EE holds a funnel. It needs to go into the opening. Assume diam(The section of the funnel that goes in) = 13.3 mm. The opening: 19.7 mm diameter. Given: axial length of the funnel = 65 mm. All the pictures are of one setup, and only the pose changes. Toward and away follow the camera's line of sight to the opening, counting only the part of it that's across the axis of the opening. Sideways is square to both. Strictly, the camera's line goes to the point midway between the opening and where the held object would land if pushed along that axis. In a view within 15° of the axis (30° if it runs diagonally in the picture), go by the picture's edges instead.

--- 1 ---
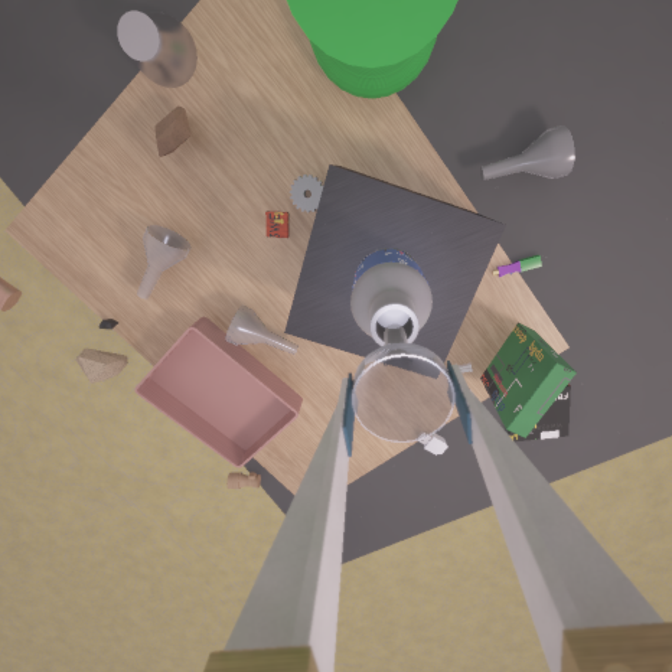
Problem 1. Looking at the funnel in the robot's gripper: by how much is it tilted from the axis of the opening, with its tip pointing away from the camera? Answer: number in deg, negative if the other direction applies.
0
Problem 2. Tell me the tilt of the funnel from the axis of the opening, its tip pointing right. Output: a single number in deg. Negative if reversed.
0
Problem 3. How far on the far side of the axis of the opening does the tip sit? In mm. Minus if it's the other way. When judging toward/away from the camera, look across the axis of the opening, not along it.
3
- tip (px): (394, 333)
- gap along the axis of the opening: 0 mm

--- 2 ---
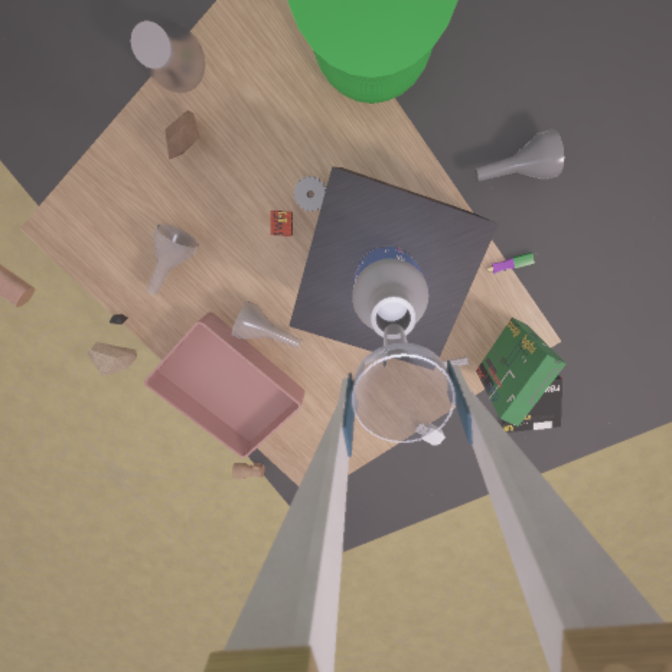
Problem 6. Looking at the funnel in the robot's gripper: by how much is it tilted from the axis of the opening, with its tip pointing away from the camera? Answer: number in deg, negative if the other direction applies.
0
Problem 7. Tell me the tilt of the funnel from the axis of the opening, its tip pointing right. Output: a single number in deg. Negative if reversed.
0
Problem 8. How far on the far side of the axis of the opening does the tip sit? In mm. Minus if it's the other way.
2
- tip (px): (393, 333)
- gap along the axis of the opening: 18 mm

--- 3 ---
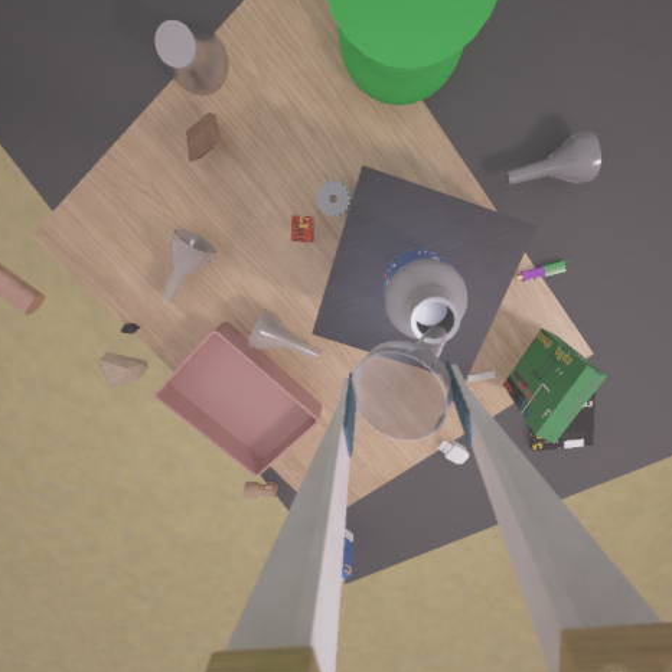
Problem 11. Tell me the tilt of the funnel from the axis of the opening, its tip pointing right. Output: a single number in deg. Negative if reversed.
20
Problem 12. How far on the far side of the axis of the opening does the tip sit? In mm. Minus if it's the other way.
6
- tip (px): (436, 334)
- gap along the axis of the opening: 4 mm

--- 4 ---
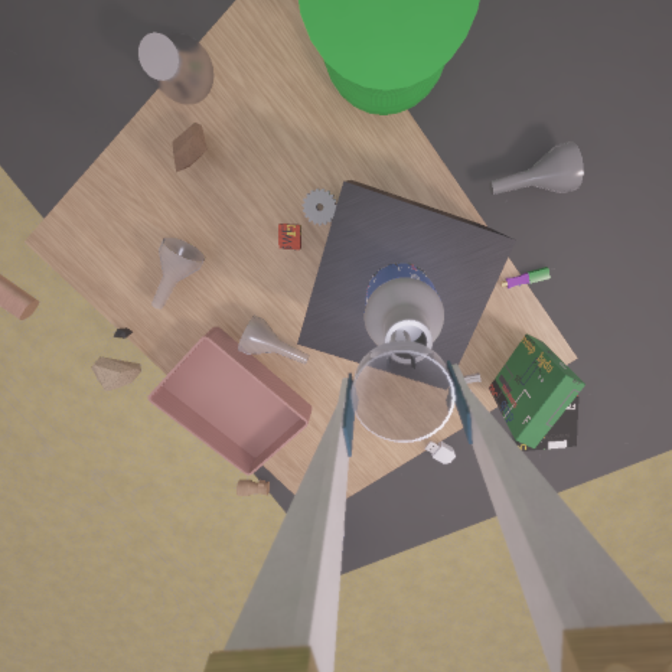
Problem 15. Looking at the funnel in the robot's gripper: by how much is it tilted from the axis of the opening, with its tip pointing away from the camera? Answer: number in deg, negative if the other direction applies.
3
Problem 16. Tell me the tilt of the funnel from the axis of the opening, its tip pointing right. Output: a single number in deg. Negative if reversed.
2
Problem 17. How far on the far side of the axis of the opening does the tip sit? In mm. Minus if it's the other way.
-4
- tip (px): (400, 339)
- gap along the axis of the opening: 3 mm
